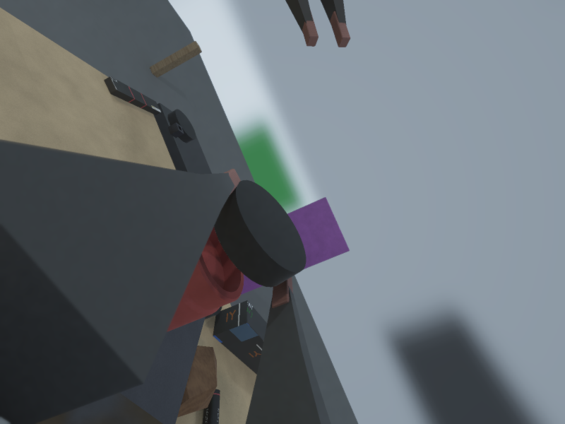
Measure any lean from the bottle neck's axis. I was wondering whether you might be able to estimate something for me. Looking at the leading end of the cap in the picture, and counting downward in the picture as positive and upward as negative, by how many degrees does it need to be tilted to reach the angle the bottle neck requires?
-10°
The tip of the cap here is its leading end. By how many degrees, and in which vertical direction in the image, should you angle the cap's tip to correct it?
10° up
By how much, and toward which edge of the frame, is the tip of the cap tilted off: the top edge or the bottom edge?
10° toward the bottom edge
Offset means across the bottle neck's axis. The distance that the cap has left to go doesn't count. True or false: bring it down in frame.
True
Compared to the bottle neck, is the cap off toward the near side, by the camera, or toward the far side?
Toward the near side, 2.5 mm.
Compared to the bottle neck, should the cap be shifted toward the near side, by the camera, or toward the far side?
Toward the far side, 2.5 mm.
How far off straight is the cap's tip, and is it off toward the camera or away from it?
12°, away from the camera
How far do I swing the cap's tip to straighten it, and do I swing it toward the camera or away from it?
12°, toward the camera
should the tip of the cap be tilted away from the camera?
no
